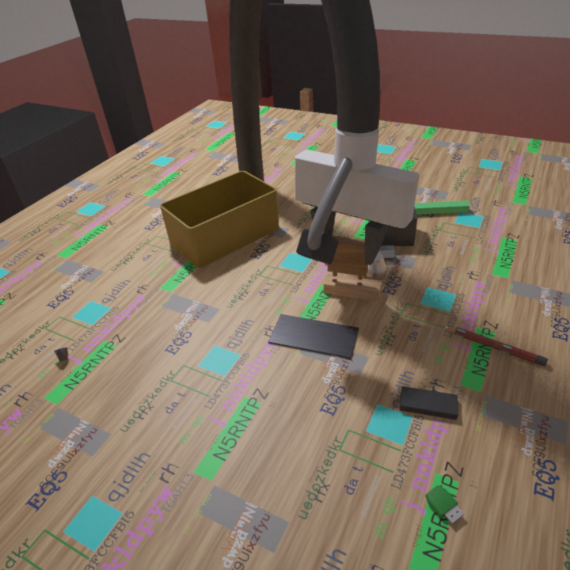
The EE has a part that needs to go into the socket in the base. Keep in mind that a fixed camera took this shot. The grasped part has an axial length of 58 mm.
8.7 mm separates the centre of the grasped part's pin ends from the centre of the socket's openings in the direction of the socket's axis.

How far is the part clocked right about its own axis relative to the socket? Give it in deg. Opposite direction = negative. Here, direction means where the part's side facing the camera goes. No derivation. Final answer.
0

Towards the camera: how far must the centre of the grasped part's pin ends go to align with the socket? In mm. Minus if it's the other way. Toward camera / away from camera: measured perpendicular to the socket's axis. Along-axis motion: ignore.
0

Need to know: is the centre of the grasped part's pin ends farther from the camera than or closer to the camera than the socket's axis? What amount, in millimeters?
0 mm

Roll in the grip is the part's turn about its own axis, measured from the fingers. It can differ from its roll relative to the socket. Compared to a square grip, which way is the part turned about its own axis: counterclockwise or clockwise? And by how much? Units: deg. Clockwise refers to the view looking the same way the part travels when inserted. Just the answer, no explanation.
counterclockwise, 15°
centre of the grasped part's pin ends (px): (347, 276)
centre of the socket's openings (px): (347, 282)
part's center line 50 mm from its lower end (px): (348, 245)
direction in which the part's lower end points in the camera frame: [0.06, 0.76, 0.64]
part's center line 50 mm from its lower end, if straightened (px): (348, 245)
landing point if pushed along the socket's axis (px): (347, 282)
